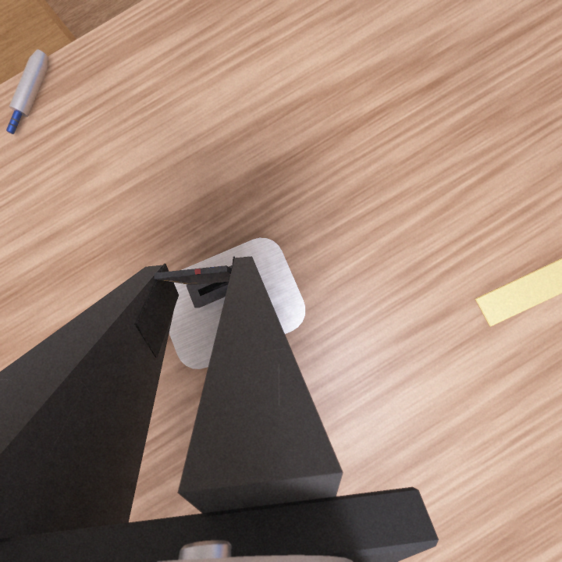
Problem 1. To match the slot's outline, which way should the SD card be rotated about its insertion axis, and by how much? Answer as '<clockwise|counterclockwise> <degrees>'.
counterclockwise 17.4

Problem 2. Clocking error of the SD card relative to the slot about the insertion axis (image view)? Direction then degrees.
CW 17.4 deg

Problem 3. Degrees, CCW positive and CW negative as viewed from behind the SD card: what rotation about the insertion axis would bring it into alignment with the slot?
17.4°
